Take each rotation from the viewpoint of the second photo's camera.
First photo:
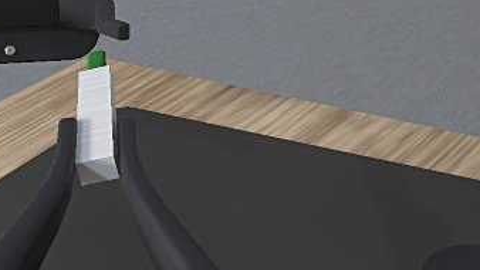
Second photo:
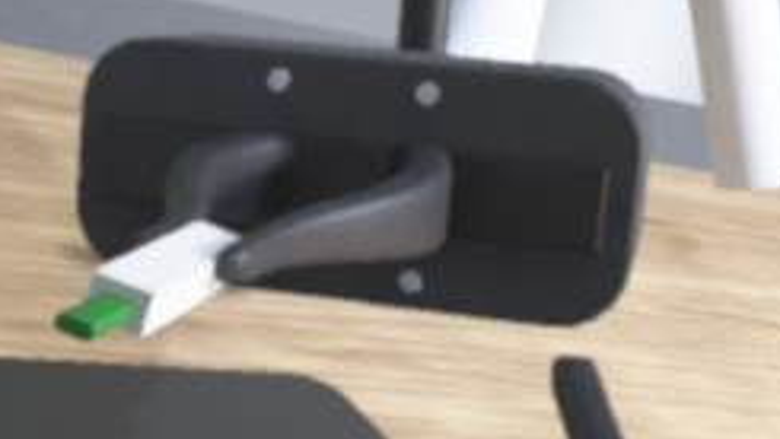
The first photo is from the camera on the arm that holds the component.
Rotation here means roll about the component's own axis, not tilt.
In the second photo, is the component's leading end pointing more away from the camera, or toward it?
Toward

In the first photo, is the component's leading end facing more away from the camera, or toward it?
Away

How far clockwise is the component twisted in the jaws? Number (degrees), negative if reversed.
14.0
